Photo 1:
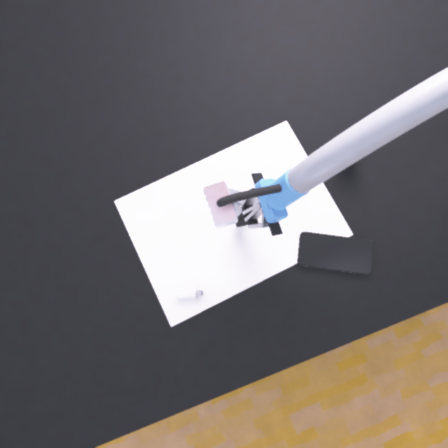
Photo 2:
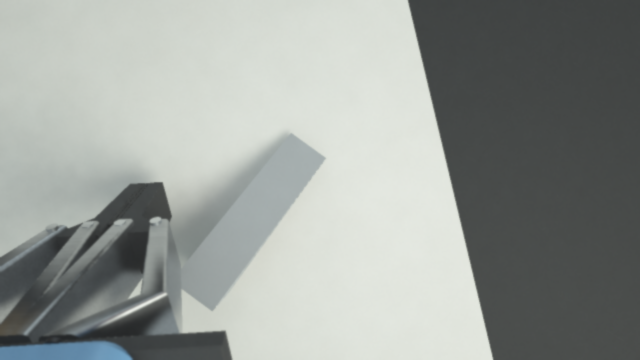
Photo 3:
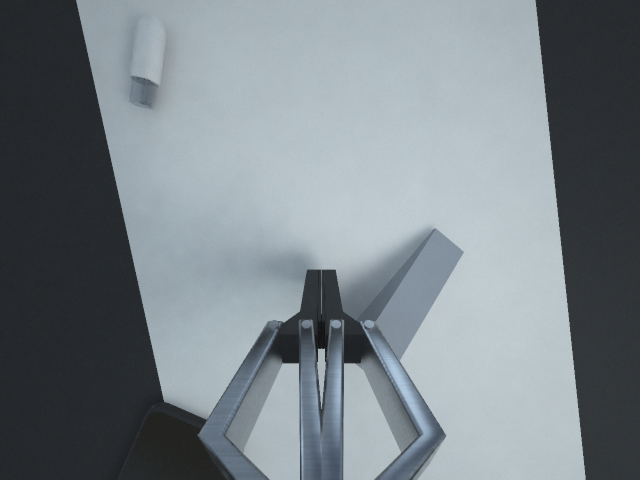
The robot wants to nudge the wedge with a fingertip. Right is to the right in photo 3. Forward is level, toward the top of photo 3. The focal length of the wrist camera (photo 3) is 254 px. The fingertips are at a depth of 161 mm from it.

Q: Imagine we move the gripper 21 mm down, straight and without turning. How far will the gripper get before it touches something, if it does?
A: About 10 mm

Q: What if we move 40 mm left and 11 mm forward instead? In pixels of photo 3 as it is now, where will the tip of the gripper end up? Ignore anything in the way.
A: (257, 265)

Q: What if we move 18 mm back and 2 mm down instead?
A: (321, 309)

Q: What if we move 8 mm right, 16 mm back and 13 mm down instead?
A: (332, 301)
